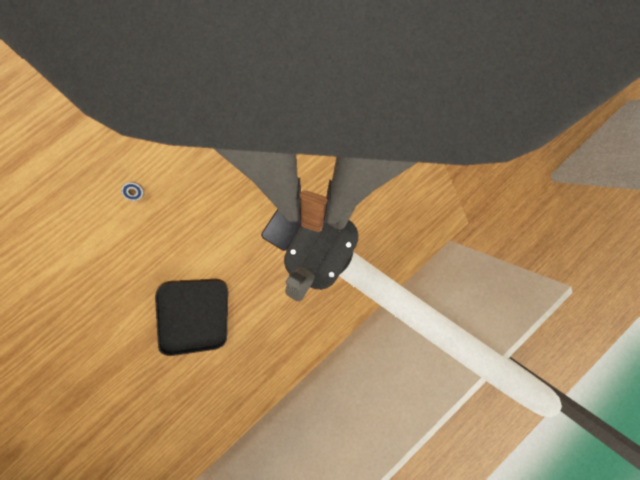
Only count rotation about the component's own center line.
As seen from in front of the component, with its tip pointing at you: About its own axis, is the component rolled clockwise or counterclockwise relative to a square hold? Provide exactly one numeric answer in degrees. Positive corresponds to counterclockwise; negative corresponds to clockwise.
+15
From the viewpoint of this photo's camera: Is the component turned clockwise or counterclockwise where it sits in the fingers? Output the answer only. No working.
Clockwise
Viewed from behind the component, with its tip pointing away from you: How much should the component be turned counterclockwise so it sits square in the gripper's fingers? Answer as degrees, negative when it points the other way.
+15
